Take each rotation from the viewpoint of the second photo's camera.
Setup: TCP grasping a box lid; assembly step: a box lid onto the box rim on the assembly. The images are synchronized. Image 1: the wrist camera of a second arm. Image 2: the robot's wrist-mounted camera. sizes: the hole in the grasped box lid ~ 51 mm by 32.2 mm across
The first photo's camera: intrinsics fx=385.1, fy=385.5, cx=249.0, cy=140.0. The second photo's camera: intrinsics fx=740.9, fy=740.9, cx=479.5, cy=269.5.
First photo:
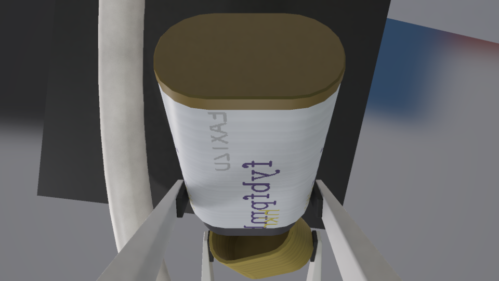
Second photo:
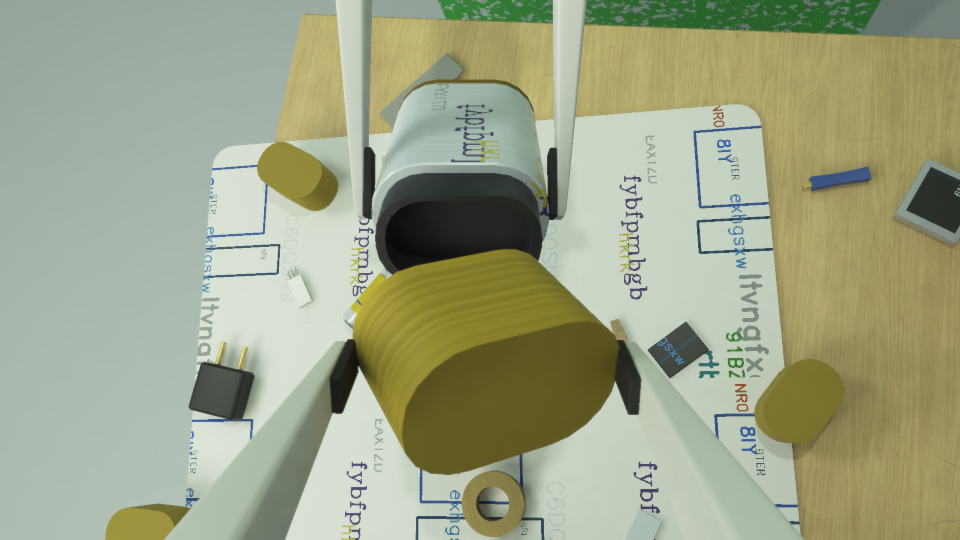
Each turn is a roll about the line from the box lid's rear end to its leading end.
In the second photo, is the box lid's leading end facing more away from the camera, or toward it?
away
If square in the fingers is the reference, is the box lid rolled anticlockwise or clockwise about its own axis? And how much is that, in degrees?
4 degrees clockwise
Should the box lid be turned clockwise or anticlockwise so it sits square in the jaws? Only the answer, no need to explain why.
anticlockwise
